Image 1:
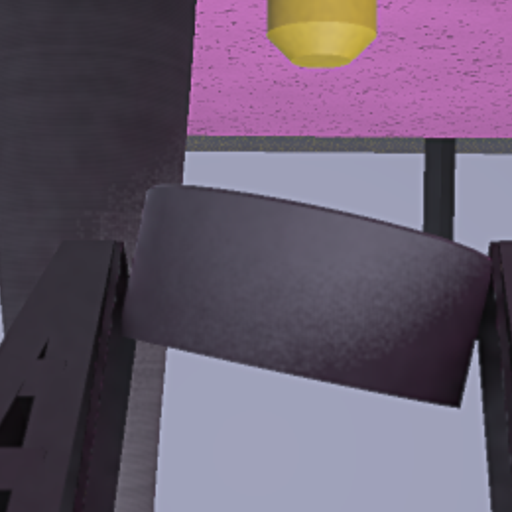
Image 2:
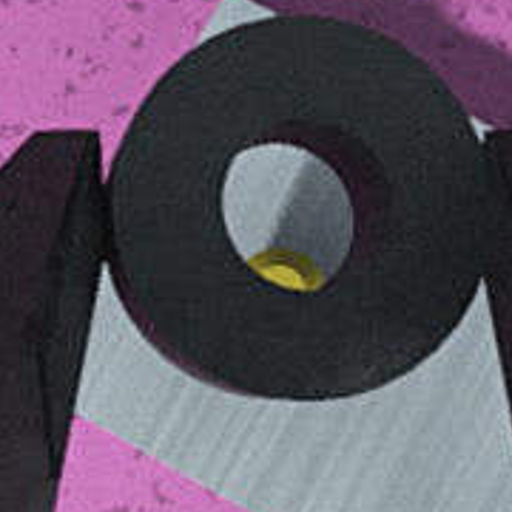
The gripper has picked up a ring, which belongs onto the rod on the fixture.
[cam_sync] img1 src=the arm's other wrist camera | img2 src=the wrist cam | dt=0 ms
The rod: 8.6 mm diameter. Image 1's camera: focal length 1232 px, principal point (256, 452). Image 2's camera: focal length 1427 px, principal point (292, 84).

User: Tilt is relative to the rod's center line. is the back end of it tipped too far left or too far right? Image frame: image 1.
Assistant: left

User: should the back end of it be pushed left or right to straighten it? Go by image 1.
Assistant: right

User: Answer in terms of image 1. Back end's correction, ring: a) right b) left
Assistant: a

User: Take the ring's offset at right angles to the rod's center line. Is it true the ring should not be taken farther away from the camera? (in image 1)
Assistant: Yes

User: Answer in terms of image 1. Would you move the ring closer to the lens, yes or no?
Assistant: Yes

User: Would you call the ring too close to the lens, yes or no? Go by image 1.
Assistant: No
